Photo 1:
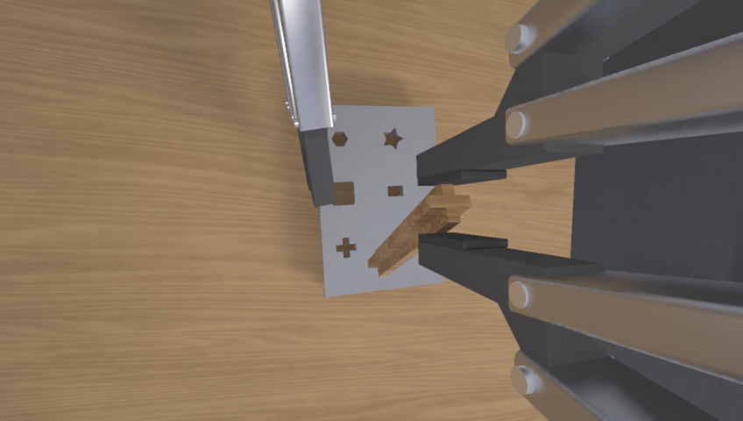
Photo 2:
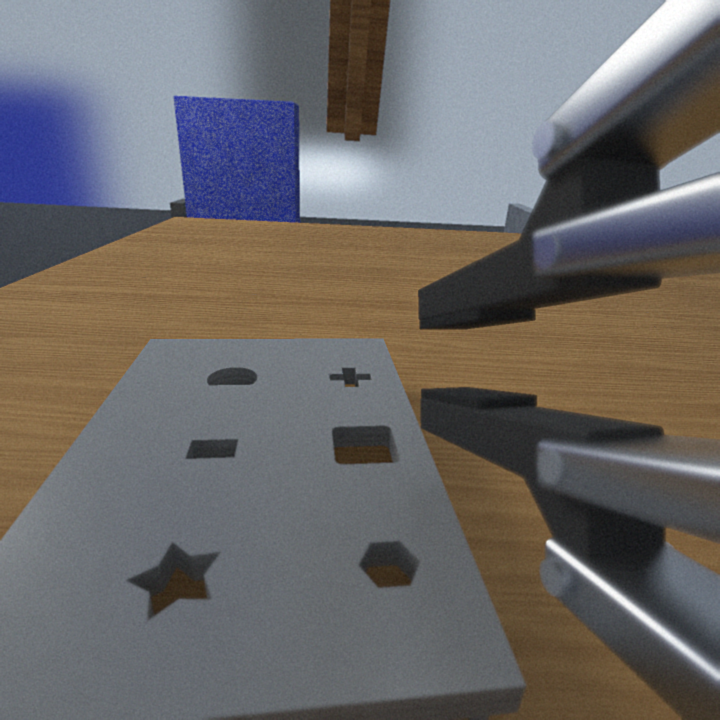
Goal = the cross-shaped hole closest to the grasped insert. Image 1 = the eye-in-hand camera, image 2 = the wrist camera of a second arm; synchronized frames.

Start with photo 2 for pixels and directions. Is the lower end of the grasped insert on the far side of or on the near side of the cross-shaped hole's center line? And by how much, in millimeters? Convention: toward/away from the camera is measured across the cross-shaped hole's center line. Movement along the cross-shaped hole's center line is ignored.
0 mm

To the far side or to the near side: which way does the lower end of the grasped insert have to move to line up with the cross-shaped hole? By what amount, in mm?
0 mm
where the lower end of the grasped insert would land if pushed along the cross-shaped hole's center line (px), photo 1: (349, 248)
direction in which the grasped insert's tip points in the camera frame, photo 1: [-0.23, 0.36, 0.90]
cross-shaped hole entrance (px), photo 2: (350, 376)

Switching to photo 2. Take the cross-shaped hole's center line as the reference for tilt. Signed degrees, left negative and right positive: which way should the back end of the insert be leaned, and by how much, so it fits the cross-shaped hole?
-2°
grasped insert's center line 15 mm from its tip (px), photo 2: (355, 67)
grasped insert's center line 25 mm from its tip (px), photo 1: (395, 250)
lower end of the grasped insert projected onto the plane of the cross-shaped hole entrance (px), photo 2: (343, 376)
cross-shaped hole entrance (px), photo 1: (346, 247)

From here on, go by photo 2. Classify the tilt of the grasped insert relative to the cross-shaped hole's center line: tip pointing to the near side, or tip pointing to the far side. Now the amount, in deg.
far side, 21°

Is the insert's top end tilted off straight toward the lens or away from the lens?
Toward the lens, 21 degrees.
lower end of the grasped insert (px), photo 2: (351, 131)
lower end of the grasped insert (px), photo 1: (380, 263)
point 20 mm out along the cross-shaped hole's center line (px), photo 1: (352, 250)
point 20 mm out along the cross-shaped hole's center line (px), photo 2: (352, 321)

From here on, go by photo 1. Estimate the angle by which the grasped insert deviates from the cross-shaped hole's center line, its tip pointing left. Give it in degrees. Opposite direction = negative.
-1

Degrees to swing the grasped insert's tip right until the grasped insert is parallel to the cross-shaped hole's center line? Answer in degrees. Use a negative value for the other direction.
-1
